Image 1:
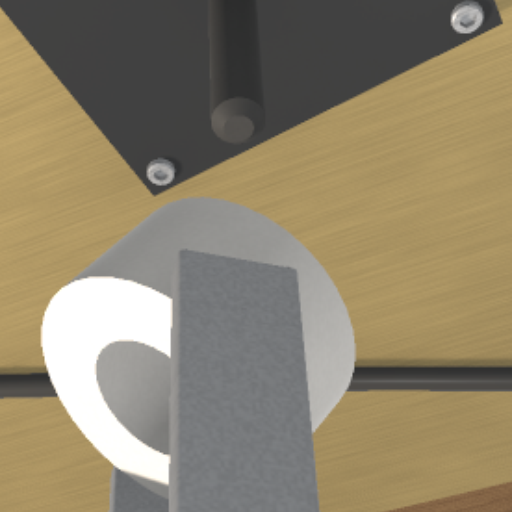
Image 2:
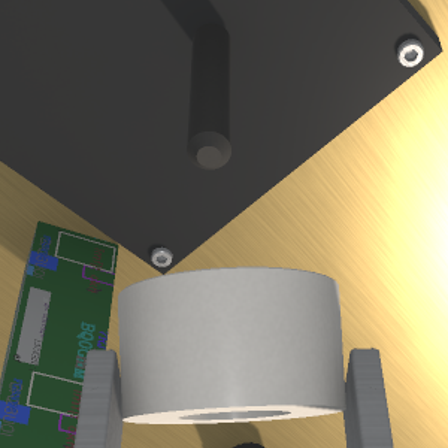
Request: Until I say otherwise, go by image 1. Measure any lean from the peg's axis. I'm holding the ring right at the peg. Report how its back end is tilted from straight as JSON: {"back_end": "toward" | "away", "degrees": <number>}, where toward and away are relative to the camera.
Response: {"back_end": "toward", "degrees": 9}
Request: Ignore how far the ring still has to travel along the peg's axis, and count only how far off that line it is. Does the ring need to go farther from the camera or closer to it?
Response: Closer to the camera, by 3.6 mm.
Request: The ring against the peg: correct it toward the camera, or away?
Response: toward the camera
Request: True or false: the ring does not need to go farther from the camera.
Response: True
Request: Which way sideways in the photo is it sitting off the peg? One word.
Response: left
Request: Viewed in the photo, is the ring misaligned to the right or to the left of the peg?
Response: Left
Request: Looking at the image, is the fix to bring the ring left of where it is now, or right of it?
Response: The fix is to bring it right.
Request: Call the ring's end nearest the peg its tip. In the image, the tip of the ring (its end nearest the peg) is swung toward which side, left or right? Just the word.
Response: right
